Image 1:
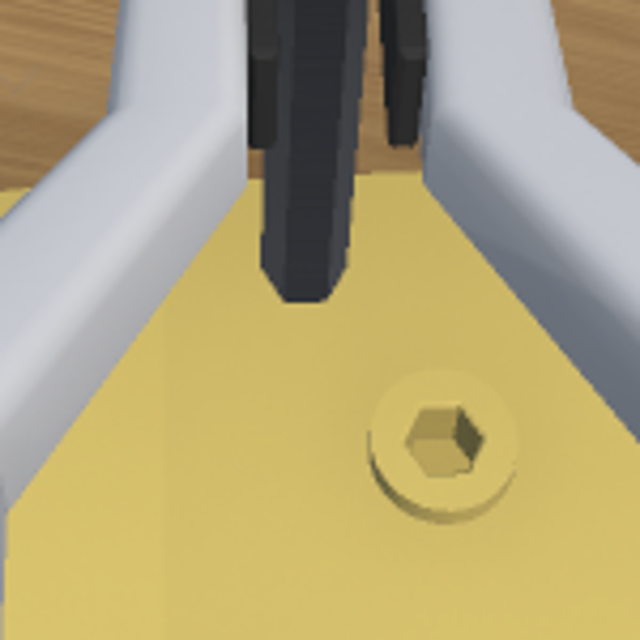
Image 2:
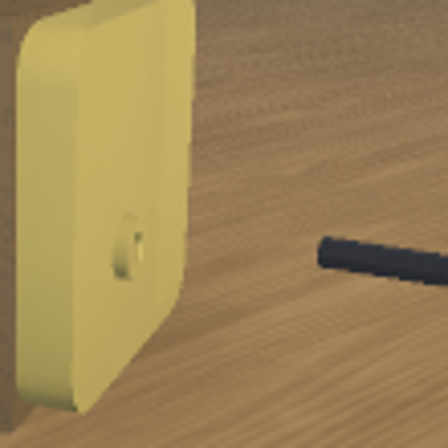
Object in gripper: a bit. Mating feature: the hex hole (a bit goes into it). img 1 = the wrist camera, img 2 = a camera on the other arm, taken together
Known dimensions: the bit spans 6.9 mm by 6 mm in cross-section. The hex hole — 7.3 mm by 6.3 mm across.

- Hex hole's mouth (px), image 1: (443, 438)
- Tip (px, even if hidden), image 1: (303, 270)
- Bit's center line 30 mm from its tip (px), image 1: (314, 66)
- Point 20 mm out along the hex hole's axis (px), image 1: (460, 348)
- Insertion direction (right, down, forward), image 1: [0.02, 0.61, 0.79]
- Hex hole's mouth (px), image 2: (137, 248)
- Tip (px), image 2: (319, 251)
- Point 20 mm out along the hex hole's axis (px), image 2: (229, 260)
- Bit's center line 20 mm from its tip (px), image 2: (414, 266)
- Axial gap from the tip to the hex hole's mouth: 36.2 mm
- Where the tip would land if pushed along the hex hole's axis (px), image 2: (156, 230)
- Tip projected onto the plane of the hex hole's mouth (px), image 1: (295, 443)

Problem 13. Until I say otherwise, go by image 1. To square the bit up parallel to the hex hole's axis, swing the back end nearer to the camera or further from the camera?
Nearer

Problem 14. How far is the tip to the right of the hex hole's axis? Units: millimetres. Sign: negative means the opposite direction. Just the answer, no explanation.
-13.6

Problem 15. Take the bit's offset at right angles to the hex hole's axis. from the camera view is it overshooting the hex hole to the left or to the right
to the left

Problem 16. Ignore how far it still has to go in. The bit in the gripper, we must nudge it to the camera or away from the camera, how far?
Away from the camera, 2.6 mm.

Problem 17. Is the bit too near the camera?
Yes

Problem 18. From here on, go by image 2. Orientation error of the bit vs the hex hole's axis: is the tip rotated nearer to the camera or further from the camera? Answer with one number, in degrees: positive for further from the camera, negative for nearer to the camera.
-0.2

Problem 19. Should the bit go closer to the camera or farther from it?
Closer
